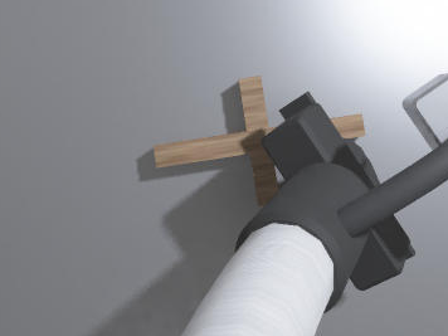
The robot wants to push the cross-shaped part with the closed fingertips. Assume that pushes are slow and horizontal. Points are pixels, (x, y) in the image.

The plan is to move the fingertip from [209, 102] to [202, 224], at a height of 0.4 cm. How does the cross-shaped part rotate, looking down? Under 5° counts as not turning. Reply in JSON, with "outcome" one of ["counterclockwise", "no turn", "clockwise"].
{"outcome": "counterclockwise"}
